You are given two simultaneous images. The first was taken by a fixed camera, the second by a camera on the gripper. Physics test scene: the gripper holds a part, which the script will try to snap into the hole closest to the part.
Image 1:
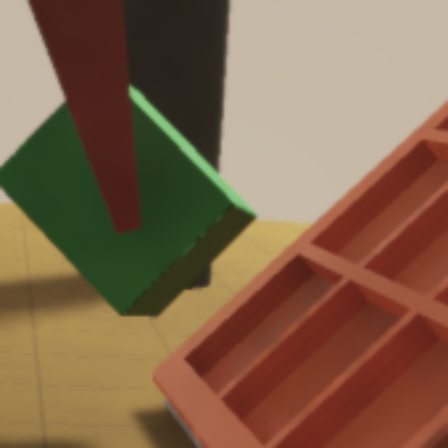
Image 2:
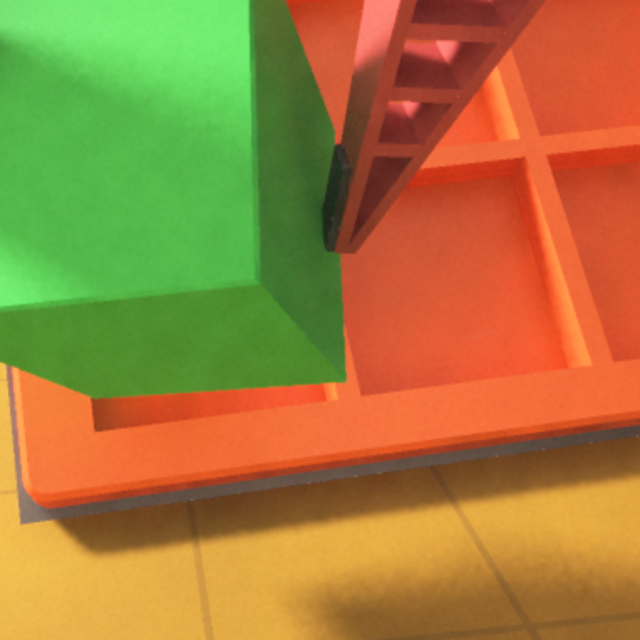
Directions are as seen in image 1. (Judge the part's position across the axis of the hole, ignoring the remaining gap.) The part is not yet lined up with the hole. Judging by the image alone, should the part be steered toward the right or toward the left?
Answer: Toward the right

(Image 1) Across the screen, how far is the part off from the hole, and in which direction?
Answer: 4 mm to the left

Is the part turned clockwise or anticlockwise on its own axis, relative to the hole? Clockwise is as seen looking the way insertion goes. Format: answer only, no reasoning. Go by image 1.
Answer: clockwise

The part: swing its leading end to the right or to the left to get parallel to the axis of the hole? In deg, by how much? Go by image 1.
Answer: left, 2°

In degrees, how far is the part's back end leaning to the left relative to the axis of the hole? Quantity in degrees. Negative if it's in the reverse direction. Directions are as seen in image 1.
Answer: 2

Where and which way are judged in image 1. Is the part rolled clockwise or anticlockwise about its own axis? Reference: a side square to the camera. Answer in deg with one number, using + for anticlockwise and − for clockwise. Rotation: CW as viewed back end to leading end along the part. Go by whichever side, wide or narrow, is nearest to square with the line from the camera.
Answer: -6

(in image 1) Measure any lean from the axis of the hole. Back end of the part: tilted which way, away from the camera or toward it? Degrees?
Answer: Away from the camera, 23°

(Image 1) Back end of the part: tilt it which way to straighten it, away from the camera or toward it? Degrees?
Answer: Toward the camera, 23°
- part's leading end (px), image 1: (193, 264)
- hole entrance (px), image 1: (259, 319)
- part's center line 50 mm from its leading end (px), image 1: (81, 147)
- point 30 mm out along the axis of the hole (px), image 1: (196, 247)
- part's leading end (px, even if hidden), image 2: (213, 266)
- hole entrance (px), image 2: (198, 300)
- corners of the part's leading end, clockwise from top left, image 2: (103, 170), (332, 132), (344, 380), (98, 396)
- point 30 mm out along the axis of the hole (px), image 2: (211, 239)
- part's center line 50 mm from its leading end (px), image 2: (94, 145)
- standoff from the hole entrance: 0.027 m
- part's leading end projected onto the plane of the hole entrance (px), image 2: (201, 317)
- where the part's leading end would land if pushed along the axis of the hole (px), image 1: (250, 328)
